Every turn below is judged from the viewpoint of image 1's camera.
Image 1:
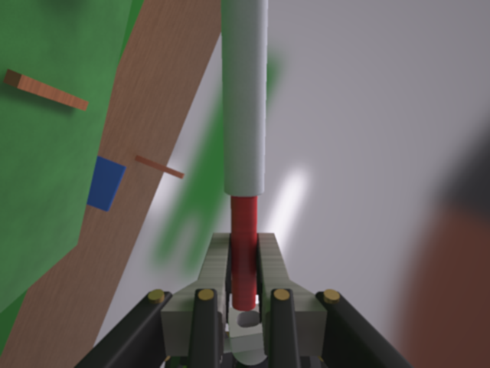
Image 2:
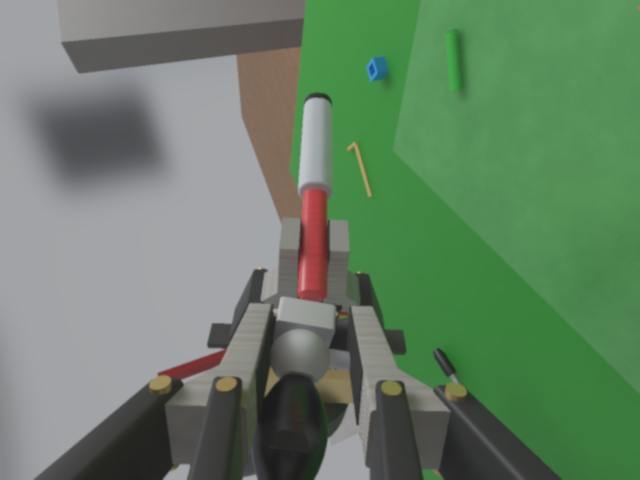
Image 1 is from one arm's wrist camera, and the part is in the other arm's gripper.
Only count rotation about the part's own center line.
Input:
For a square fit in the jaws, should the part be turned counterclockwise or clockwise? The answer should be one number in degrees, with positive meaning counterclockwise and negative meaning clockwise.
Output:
-8.2
